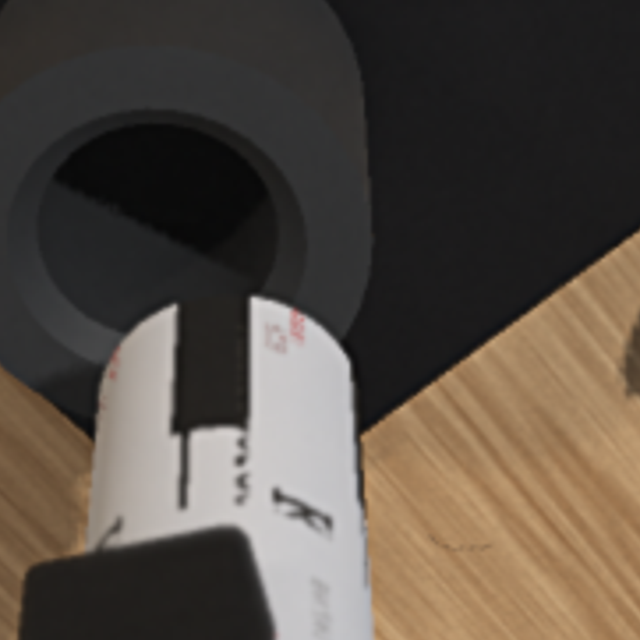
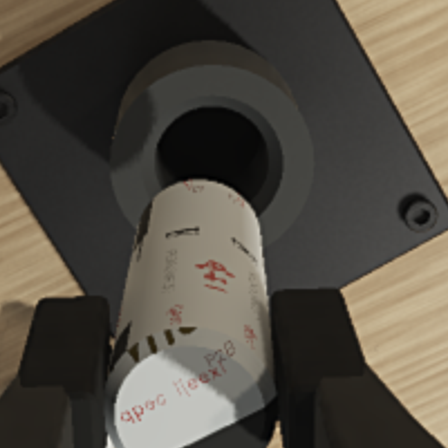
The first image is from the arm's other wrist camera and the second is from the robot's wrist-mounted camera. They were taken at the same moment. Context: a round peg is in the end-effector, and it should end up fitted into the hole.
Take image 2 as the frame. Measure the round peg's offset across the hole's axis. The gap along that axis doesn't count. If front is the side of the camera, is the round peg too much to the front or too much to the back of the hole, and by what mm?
Too much to the back, 4.9 mm.
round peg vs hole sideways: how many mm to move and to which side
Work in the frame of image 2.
2.7 mm, right
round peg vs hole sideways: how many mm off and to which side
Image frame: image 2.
2.7 mm, left
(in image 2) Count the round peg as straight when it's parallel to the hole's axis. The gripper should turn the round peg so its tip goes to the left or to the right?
So the tip goes to the left.
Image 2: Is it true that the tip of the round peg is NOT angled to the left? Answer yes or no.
yes
